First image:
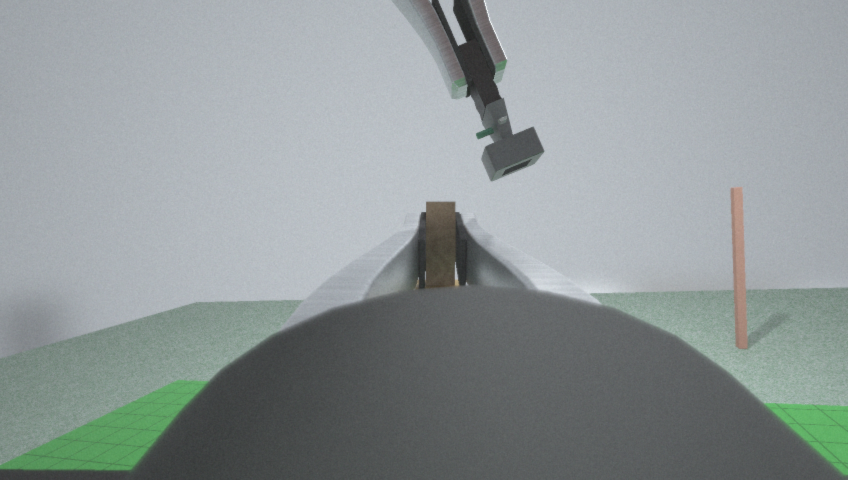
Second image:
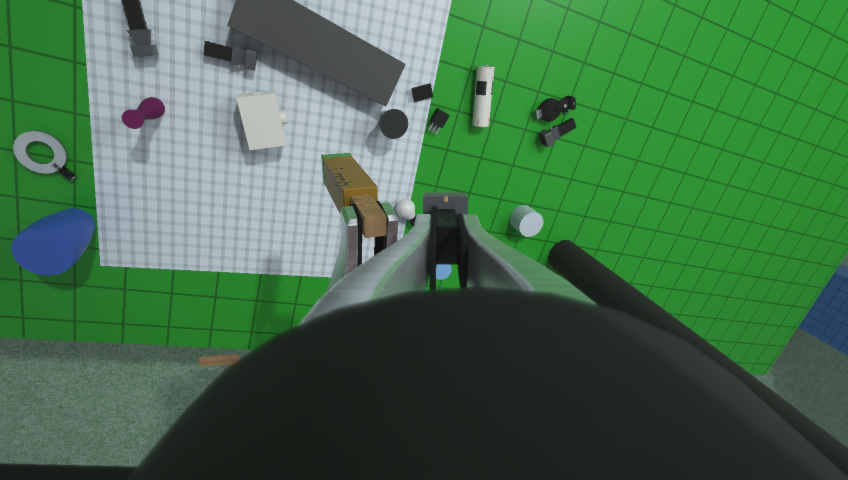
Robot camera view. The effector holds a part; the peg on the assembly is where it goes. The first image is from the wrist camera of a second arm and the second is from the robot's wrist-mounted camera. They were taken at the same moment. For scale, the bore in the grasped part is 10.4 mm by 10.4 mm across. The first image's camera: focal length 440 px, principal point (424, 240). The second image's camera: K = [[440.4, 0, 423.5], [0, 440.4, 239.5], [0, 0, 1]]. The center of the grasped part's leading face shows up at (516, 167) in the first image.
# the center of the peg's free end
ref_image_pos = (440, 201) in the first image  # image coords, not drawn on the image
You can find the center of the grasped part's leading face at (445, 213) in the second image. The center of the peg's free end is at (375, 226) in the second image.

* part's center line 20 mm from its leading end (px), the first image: (495, 119)
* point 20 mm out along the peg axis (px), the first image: (440, 144)
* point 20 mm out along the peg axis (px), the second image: (387, 244)
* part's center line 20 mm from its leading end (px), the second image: (445, 224)
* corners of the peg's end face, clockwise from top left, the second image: (364, 217), (386, 215), (386, 235), (365, 238)
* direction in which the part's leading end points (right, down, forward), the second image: [0.03, -0.28, 0.96]
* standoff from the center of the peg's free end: 12.7 mm
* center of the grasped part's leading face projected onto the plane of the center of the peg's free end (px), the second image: (434, 203)
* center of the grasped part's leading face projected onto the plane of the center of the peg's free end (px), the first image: (516, 201)
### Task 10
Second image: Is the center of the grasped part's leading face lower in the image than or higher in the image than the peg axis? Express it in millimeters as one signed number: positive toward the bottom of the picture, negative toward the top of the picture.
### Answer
-7.3
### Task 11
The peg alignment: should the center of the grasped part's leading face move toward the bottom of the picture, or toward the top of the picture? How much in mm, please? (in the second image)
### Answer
7.3 mm down
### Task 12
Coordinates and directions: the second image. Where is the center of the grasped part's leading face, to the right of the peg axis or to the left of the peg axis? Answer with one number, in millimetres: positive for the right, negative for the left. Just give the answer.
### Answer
28.6
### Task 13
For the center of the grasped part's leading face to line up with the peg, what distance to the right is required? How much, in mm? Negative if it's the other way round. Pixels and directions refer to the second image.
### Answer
-28.6
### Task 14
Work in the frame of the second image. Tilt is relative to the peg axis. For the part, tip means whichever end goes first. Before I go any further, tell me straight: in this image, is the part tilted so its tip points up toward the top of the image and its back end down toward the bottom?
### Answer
No
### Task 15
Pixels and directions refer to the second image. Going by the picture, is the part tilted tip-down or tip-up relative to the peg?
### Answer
tip-down
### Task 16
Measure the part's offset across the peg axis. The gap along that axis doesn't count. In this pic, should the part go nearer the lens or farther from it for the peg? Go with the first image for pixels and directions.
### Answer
Nearer
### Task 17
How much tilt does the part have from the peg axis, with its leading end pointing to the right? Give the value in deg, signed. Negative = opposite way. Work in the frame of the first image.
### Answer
22.9
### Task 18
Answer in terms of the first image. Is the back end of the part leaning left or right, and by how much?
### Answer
Left, 22.9°
